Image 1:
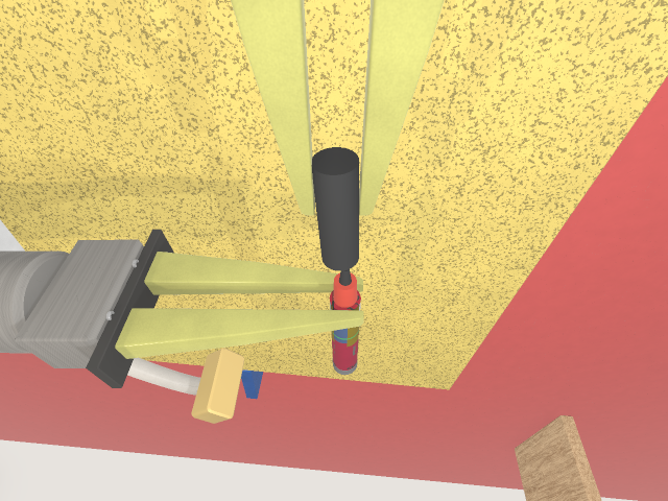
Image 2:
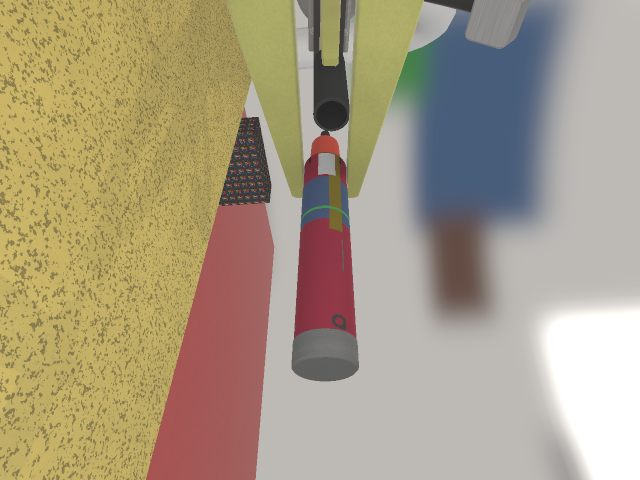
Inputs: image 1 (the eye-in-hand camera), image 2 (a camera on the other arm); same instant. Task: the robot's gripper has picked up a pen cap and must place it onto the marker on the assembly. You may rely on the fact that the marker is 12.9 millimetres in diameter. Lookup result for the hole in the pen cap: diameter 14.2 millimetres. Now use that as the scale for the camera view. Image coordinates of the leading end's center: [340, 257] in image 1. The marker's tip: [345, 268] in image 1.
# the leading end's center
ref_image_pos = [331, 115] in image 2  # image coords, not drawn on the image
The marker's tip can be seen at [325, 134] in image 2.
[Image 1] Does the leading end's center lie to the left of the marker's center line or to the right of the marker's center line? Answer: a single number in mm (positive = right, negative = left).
-2

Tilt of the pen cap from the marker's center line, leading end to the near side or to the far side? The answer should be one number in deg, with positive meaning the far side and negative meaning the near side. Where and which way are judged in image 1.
-1

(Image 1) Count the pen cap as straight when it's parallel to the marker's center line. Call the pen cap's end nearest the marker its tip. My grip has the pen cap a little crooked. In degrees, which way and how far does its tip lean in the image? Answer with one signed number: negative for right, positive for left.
-2°

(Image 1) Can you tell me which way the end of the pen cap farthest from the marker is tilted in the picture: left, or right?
Left

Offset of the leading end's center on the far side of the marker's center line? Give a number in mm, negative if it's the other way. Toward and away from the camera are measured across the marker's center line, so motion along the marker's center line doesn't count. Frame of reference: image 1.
-3

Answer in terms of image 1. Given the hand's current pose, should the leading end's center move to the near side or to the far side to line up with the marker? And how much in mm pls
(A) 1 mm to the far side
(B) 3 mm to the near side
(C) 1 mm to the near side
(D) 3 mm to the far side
D
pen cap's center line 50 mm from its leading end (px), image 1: [335, 163]
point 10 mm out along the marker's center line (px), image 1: [345, 254]
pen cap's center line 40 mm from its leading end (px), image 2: [329, 73]
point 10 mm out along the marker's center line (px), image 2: [325, 122]
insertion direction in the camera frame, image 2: [0.00, 0.77, -0.64]
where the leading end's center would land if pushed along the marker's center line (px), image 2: [332, 129]
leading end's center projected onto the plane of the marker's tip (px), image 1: [340, 273]
